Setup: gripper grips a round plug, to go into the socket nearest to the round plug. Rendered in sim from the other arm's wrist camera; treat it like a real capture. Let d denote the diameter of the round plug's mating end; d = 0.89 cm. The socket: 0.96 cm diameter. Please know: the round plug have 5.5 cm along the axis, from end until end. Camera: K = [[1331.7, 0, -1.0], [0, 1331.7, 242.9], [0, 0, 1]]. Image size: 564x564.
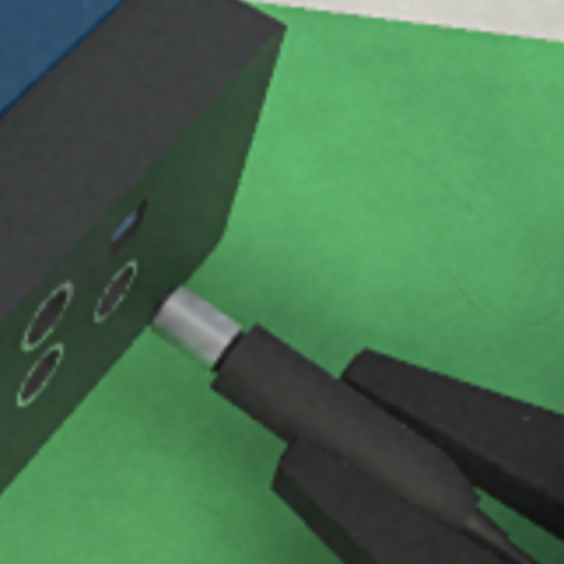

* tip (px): (160, 303)
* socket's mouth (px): (115, 291)
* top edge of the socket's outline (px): (132, 266)
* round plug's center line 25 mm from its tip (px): (293, 398)
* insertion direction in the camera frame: [-0.78, -0.53, 0.33]
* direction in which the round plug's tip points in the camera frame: [-0.78, -0.56, 0.29]
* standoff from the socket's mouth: 6.4 mm
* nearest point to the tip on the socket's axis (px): (149, 314)
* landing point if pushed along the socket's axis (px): (127, 281)
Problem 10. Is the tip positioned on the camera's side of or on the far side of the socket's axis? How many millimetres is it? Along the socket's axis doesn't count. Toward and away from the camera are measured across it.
Unclear from this view: somewhere between 1.0 mm to the far side and 11.0 mm to the far side. A closer look or another angle would help.
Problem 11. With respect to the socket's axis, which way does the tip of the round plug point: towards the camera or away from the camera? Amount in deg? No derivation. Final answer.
3° towards
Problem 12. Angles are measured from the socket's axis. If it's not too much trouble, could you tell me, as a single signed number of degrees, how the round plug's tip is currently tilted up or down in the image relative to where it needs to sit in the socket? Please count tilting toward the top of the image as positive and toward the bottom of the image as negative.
+2°
